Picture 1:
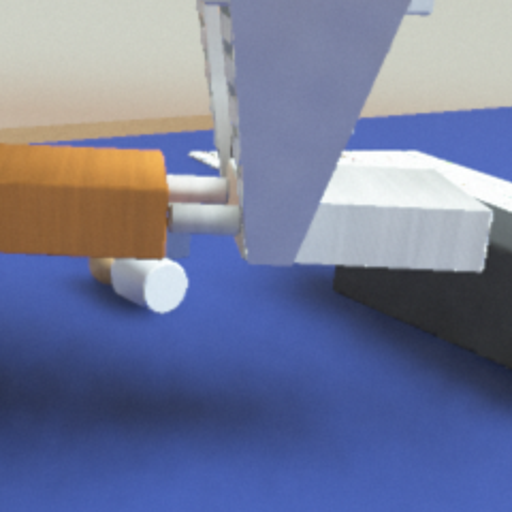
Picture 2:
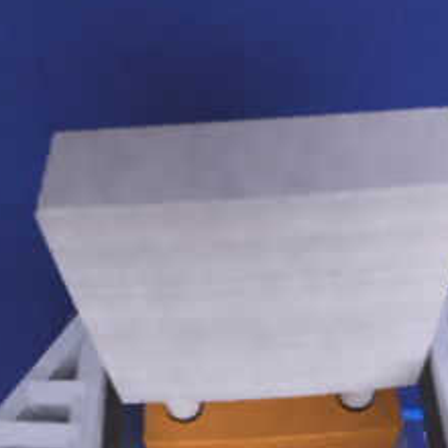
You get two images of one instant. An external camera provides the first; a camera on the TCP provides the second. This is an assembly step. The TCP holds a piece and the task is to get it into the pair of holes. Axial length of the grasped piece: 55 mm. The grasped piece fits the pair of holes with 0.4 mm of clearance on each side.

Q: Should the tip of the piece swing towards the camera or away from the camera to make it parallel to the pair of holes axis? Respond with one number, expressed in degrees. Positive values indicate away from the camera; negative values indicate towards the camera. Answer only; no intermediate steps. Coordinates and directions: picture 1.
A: 0
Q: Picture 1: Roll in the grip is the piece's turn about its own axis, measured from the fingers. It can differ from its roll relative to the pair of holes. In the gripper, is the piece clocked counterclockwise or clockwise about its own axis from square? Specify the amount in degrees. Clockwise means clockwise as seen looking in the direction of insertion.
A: 0°
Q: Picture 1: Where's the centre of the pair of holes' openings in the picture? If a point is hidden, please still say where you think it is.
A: (163, 202)
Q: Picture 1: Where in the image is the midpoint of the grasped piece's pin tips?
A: (165, 202)
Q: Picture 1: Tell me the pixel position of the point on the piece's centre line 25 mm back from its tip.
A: (297, 208)
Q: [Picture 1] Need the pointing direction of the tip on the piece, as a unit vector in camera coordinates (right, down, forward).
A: [-1.00, -0.05, 0.00]
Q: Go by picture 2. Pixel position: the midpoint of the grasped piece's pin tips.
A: (269, 400)
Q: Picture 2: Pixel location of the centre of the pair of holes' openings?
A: (270, 401)
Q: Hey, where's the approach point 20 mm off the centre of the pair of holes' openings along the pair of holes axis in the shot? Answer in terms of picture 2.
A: (266, 343)
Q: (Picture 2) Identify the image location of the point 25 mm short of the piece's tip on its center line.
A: (265, 322)
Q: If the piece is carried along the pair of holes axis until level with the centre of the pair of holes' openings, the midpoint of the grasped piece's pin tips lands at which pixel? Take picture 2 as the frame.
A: (270, 401)
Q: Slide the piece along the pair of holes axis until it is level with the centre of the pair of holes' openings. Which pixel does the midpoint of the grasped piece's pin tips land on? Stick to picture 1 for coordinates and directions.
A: (163, 202)
